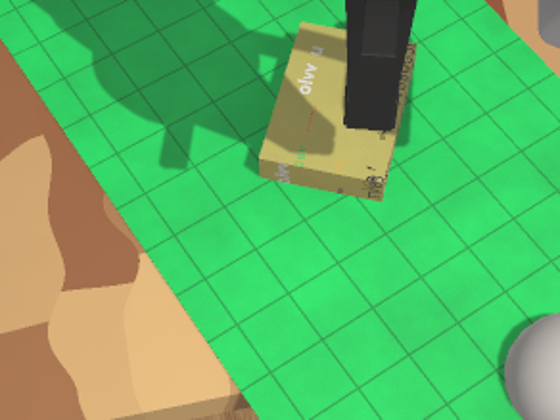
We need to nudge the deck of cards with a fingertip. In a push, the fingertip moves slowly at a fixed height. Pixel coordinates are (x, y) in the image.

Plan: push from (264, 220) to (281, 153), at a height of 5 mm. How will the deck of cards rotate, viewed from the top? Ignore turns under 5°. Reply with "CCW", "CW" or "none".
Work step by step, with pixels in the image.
In the image, it goes mostly up.
The center of mass is at (340, 109). Projected to the push's height, it's at (340, 114).
The push's line passes left of the center of mass.
Pushing up, left of the center of mass, turns it clockwise.
Answer: CW
